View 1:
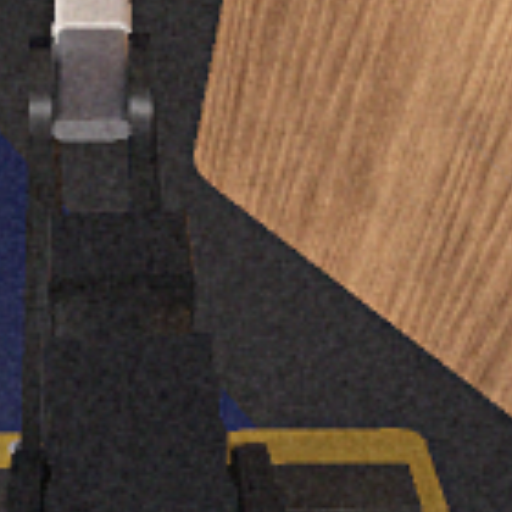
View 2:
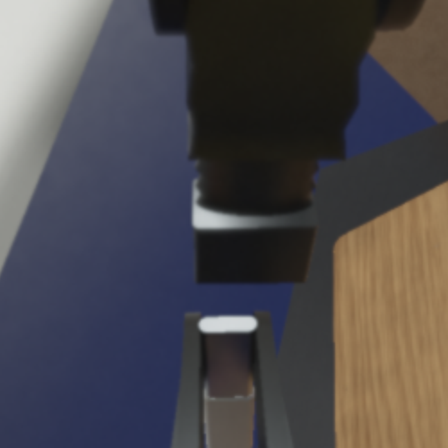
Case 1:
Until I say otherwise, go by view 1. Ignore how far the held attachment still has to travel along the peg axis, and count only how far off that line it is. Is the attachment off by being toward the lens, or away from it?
Away from the lens, 3.2 mm.
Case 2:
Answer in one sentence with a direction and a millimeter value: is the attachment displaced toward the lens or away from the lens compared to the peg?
It is displaced 3.2 mm away from the lens.
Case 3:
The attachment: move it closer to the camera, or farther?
Closer
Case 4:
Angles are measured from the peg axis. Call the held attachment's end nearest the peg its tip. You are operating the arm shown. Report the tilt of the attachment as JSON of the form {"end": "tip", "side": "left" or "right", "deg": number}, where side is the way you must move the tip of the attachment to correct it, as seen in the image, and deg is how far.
{"end": "tip", "side": "right", "deg": 2}
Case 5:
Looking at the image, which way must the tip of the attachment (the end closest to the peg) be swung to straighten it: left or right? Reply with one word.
right
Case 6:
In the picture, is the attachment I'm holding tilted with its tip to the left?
Yes
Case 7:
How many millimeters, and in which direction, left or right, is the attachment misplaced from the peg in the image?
3.8 mm, right
